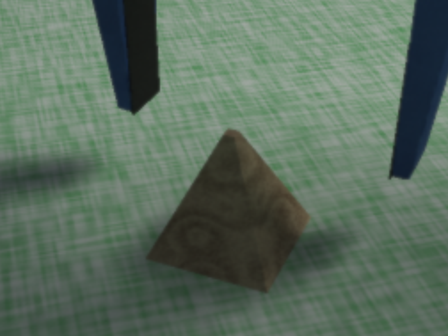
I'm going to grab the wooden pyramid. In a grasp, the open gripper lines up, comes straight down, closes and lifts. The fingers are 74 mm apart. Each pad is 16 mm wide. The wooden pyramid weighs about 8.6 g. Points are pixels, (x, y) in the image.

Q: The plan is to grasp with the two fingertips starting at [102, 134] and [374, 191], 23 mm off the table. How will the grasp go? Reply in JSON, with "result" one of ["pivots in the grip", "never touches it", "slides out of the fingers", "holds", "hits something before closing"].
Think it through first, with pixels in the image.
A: Way in: clear.
The fingers overlap it by 10 mm from their tips.
Width at the pads: 12 mm
Once gripped, the pads press on it about 25° from head-on.
Weight: about 8.6 g
Center of mass: [230, 210], 0 mm horizontally from the middle of where it's gripped
The pads can hold that.
Answer: {"result": "holds"}
